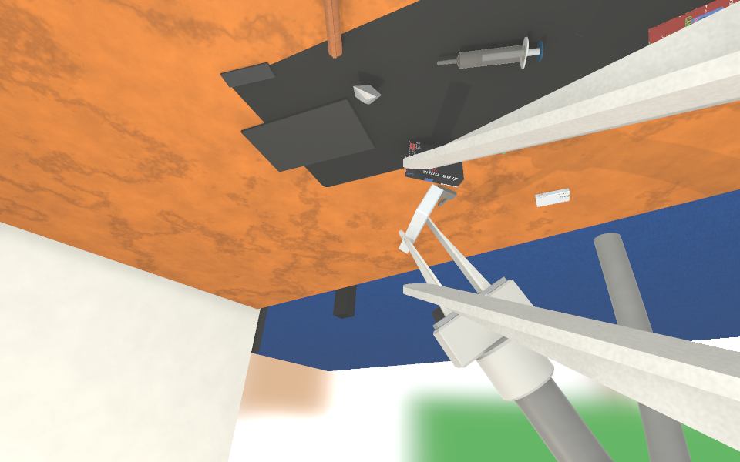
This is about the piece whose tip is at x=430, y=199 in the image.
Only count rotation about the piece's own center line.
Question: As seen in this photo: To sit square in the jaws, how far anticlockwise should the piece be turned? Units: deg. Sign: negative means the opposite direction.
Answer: -26

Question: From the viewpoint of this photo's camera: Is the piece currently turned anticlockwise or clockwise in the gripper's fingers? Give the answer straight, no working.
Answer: anticlockwise

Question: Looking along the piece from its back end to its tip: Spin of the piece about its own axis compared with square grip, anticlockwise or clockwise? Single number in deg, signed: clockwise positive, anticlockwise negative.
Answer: +26

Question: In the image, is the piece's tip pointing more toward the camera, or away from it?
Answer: toward
